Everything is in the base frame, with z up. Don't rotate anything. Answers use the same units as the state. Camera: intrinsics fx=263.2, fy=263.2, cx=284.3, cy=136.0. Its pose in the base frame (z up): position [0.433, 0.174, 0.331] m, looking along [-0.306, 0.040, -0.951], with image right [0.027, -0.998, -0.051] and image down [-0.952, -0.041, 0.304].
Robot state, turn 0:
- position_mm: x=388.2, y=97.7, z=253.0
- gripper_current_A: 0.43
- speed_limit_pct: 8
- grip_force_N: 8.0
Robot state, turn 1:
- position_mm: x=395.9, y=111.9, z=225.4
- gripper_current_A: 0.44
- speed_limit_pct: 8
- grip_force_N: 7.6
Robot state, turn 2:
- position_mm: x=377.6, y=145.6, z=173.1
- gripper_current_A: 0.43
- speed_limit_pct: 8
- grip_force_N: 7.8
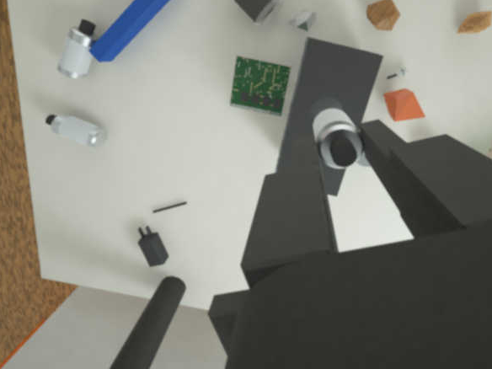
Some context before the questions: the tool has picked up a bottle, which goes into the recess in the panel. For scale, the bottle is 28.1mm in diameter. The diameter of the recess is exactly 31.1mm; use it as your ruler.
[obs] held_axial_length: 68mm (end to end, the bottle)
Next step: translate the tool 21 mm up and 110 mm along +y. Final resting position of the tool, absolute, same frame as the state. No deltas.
x=377.6, y=255.6, z=194.1
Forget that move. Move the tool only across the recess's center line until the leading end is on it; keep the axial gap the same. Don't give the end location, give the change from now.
x=-0.2, y=-0.7, z=0.0
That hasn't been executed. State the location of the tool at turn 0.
x=388.2, y=97.7, z=253.0
